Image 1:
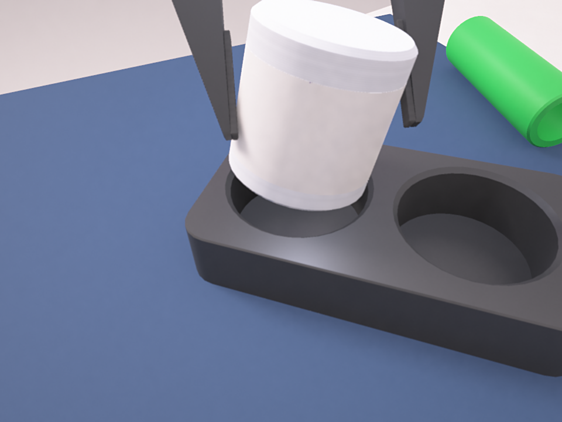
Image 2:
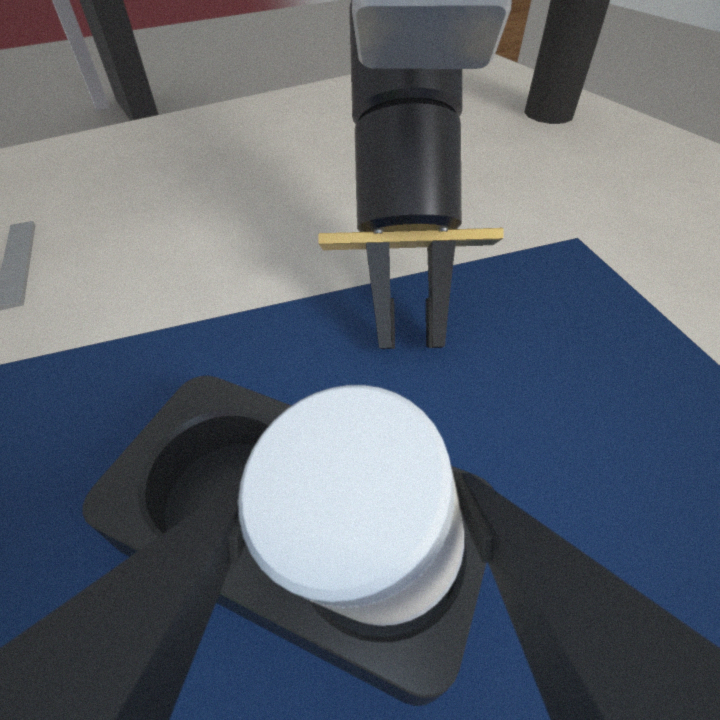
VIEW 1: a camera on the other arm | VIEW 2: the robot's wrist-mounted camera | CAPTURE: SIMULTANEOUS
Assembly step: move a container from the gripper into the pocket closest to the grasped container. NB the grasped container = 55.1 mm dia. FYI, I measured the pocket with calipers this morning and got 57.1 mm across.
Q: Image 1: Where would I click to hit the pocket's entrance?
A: (299, 182)
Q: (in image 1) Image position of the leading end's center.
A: (296, 171)
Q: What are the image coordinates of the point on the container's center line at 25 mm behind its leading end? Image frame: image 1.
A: (312, 114)
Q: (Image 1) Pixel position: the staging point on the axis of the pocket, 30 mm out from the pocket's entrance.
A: (299, 120)
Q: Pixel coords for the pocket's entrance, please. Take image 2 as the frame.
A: (380, 544)
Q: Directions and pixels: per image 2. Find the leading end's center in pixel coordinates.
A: (383, 535)
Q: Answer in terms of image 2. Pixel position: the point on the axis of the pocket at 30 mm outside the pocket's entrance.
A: (383, 509)
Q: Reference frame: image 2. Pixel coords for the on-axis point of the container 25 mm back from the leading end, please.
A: (367, 514)
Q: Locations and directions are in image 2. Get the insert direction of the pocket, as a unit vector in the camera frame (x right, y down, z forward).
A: [0.00, 0.66, 0.75]
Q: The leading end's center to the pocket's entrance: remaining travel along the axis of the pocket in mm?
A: 7 mm
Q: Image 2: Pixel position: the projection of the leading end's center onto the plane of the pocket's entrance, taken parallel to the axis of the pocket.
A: (382, 542)
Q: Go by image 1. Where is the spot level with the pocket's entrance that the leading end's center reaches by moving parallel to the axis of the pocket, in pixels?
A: (296, 183)
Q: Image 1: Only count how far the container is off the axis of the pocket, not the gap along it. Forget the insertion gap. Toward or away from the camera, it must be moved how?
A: Away from the camera
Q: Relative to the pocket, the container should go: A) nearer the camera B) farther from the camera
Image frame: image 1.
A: B
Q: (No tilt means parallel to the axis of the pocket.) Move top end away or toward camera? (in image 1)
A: toward
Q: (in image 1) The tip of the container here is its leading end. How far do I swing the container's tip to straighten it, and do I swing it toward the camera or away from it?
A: 8°, away from the camera
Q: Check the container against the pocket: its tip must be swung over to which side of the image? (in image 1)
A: Right
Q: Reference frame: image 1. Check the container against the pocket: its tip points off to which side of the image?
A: Left
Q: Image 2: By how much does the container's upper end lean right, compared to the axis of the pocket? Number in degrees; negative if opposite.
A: -13
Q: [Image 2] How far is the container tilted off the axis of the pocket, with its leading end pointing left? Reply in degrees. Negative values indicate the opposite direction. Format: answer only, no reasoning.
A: -13
